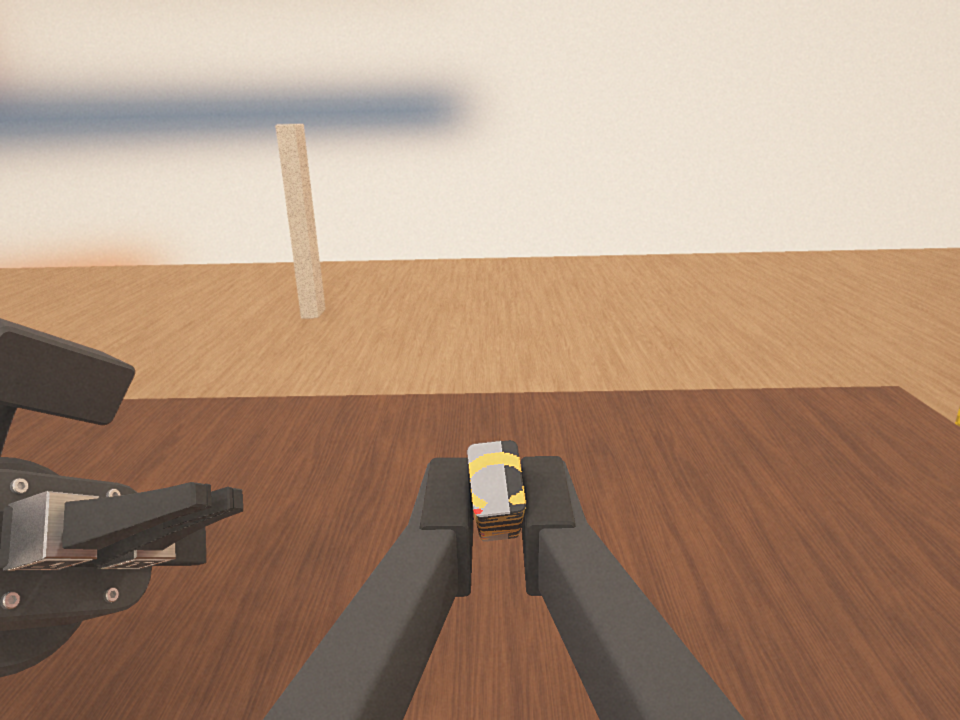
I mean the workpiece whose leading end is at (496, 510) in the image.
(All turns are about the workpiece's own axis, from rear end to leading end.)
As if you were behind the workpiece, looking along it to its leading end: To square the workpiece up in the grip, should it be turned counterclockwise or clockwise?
Clockwise
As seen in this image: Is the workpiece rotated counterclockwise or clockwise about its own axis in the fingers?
Counterclockwise
